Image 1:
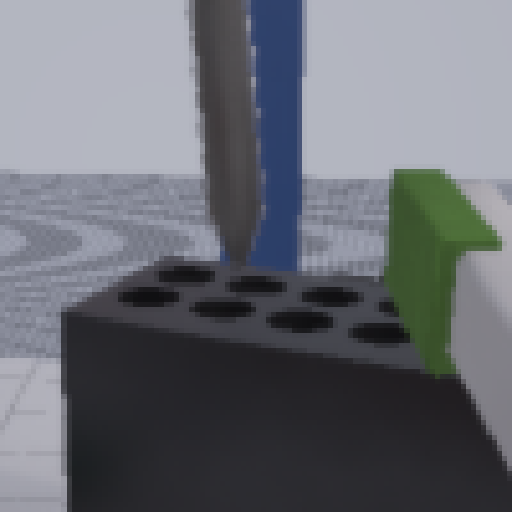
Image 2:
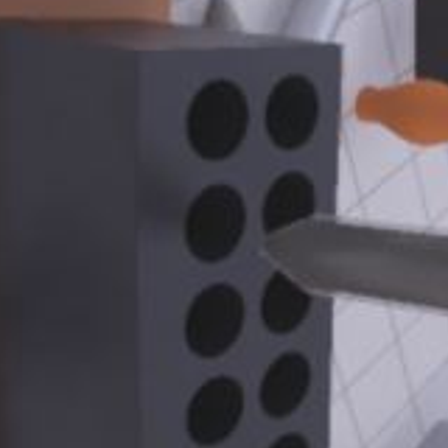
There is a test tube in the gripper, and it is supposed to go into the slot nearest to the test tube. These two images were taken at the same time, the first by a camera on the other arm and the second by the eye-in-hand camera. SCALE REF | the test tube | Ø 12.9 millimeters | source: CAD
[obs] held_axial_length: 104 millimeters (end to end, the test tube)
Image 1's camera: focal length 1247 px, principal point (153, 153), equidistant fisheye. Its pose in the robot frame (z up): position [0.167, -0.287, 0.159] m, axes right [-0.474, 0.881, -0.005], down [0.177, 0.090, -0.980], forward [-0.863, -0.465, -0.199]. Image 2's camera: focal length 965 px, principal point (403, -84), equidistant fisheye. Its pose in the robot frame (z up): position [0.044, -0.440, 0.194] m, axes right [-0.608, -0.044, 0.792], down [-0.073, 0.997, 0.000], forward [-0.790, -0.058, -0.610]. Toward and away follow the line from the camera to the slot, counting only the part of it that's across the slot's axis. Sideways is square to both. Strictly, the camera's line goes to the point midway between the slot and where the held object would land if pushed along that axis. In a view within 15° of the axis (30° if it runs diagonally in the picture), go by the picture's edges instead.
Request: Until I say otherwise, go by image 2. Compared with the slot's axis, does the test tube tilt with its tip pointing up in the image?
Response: No
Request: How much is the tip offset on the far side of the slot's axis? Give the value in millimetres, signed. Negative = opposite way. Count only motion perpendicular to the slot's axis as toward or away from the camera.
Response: 4
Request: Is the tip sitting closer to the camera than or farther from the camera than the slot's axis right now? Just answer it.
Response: Farther
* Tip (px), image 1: (239, 266)
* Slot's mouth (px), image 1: (222, 308)
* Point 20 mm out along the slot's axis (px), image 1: (223, 218)
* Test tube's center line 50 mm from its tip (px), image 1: (220, 32)
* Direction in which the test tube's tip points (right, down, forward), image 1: [0.09, 0.99, 0.14]
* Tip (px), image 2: (265, 245)
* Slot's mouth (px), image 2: (216, 223)
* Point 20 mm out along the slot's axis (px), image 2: (300, 250)
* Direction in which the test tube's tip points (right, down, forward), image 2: [-0.80, 0.10, 0.59]
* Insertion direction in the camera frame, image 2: [-0.79, 0.00, 0.61]
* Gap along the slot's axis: 9 mm
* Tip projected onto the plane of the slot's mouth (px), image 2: (229, 233)
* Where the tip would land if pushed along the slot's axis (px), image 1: (238, 306)
